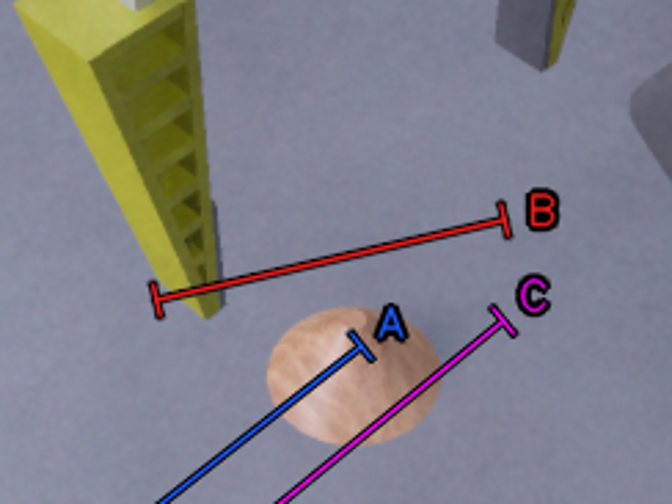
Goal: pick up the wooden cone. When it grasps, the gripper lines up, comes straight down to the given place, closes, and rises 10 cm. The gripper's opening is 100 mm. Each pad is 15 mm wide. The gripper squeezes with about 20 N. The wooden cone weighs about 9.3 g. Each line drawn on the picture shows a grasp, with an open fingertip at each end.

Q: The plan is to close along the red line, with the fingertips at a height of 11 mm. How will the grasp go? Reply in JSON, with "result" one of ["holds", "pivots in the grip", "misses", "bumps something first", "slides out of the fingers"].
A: {"result": "misses"}
